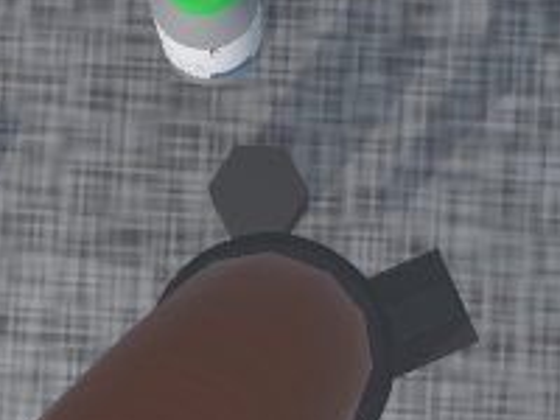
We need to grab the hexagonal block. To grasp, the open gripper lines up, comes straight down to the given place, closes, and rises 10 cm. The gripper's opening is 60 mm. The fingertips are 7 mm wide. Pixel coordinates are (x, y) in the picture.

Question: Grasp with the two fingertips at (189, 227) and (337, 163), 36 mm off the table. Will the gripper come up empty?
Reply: No
